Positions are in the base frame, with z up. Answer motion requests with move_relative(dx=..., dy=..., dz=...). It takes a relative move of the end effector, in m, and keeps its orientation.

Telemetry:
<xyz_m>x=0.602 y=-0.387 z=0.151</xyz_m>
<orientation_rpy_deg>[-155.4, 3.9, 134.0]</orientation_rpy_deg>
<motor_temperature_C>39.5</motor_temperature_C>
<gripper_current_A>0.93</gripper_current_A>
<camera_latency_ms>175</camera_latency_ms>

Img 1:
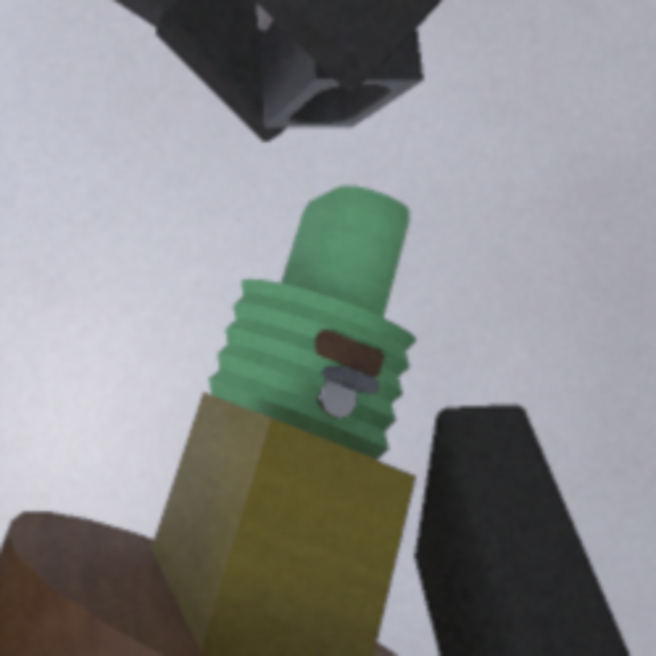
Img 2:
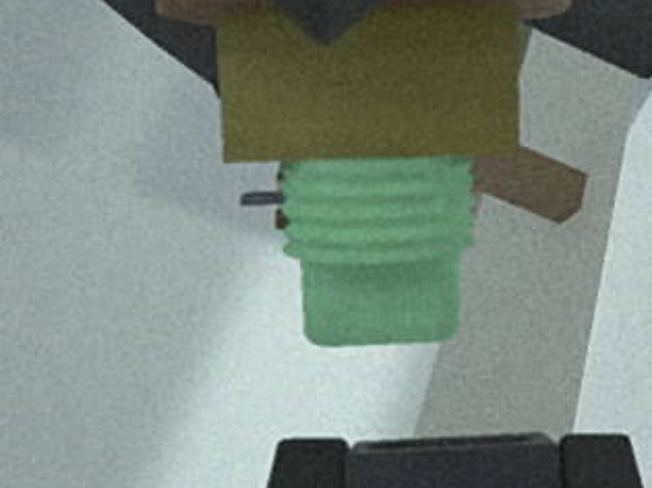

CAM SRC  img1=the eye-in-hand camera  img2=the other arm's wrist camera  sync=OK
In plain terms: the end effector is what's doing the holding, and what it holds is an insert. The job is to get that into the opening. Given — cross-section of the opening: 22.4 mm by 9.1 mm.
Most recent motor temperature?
39.5 C

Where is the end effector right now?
x=0.602 y=-0.387 z=0.151
